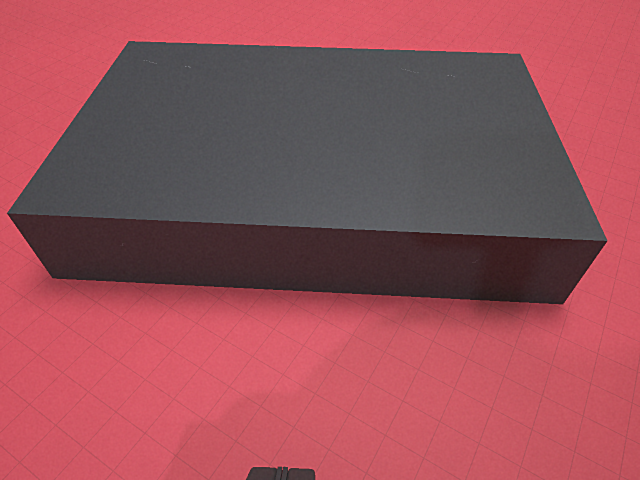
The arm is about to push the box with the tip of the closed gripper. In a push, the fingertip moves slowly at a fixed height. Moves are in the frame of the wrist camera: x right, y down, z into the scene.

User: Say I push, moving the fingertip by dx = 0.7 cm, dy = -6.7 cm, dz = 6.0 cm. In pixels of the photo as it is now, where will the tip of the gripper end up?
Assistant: [313, 220]

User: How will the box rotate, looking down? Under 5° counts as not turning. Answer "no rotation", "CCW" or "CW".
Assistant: no rotation
